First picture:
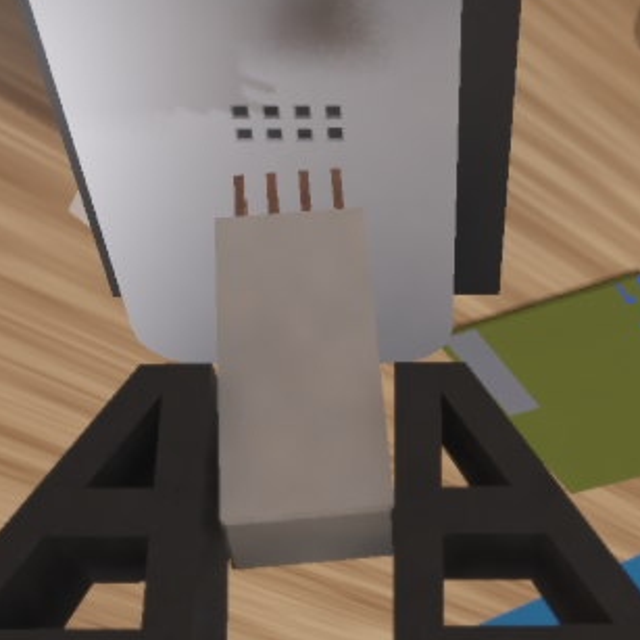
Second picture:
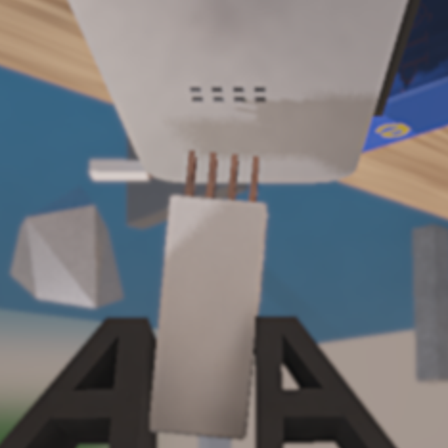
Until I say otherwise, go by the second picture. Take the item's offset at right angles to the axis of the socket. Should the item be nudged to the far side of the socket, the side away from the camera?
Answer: No

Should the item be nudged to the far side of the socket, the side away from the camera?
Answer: No

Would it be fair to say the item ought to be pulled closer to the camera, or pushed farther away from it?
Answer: pulled

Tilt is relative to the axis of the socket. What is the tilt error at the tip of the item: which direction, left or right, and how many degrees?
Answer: Right, 5°

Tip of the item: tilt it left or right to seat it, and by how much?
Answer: Left by 5°

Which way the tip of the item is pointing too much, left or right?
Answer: It points too much to the right.

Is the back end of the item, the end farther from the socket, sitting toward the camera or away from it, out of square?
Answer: Away from it

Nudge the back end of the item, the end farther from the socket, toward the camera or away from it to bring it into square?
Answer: Toward the camera

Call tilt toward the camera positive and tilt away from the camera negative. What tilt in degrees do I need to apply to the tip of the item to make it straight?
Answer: -5°
